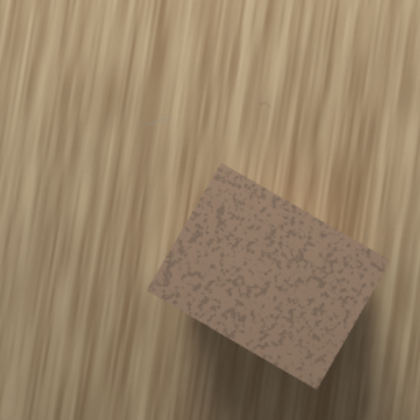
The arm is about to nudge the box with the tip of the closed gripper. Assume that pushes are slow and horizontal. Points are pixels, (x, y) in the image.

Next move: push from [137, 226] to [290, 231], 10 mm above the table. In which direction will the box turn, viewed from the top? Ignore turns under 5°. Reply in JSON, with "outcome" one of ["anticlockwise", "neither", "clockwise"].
{"outcome": "clockwise"}
